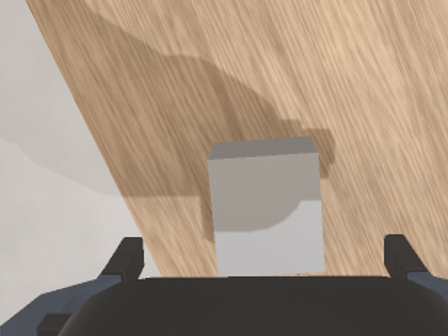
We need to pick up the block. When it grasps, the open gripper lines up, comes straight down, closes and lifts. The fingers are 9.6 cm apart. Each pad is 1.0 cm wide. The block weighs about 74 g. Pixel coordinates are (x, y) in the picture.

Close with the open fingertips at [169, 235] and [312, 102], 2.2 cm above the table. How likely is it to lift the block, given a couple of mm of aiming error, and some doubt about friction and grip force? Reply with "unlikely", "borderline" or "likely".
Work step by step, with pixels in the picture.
Way in: clear.
The fingers overlap it by 0.4 cm from their tips.
They meet a corner or a slope.
That's too steep for friction to hold.
Answer: unlikely
